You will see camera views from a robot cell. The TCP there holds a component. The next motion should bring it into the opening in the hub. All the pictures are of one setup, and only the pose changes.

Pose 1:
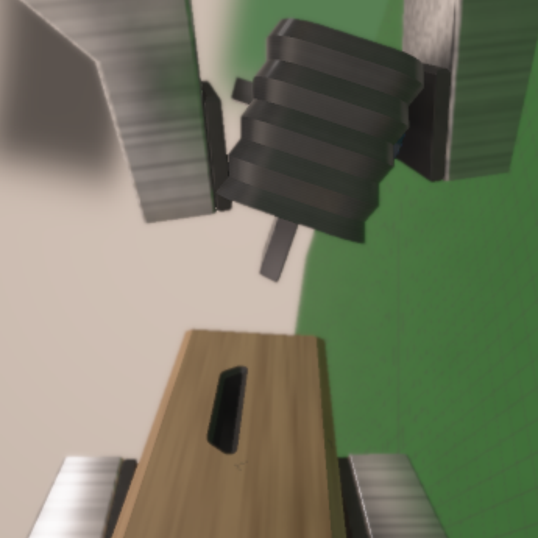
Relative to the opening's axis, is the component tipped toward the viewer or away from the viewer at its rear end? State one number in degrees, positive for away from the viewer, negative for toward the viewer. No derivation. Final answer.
12
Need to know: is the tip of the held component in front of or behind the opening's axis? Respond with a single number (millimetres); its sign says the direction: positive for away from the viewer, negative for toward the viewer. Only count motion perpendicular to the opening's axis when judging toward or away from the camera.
0.2
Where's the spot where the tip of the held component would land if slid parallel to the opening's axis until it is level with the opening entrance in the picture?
[265, 404]
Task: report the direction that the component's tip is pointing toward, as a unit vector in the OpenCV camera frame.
[-0.32, 0.94, 0.13]
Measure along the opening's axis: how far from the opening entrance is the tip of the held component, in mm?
23.6 mm

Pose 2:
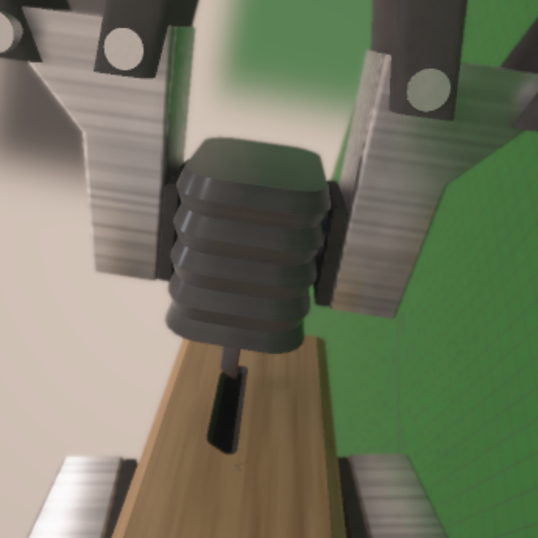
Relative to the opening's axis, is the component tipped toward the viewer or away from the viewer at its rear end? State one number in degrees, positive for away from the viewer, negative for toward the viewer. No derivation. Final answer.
-1
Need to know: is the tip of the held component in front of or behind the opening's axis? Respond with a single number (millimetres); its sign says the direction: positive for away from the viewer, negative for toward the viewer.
4.0
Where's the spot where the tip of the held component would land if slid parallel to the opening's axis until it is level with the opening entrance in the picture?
[233, 387]
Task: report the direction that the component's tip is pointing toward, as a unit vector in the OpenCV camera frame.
[-0.12, 0.93, 0.35]
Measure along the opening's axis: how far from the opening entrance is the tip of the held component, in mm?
8.4 mm
